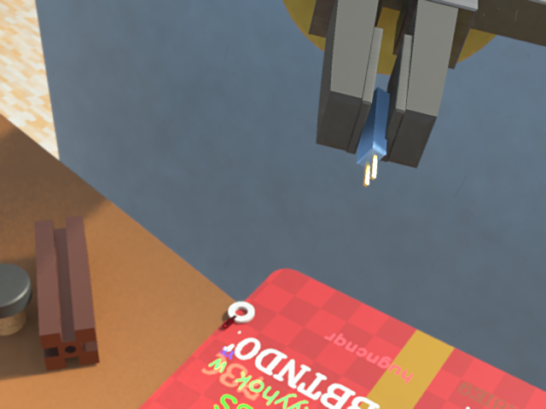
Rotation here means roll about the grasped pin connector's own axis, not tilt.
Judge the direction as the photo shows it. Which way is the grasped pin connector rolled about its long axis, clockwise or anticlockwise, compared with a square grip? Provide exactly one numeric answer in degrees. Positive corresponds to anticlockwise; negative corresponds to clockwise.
-22
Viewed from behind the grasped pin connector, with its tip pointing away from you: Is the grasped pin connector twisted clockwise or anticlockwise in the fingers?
Anticlockwise
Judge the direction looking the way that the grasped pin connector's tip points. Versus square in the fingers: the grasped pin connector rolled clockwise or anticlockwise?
Anticlockwise
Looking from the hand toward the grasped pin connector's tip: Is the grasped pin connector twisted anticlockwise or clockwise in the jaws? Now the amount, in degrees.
Anticlockwise, 22°
